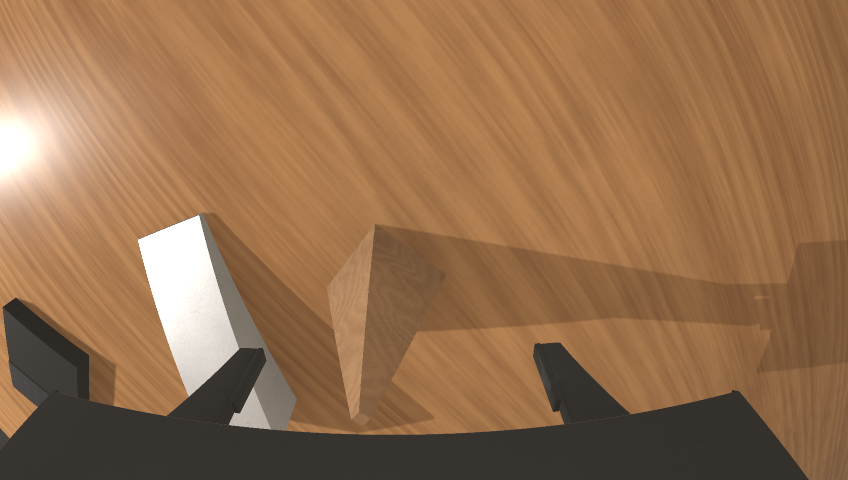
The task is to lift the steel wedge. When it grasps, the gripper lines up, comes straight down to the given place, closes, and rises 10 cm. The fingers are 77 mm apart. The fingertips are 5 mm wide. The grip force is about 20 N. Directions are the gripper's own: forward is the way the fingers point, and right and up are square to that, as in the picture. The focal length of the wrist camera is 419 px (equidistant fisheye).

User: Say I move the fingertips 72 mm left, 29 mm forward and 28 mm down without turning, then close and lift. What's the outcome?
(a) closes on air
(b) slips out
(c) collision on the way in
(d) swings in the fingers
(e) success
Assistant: e
